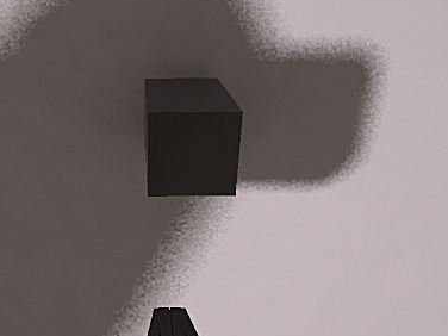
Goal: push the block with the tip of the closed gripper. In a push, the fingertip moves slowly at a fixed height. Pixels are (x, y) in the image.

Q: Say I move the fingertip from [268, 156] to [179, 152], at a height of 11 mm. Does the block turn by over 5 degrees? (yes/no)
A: yes
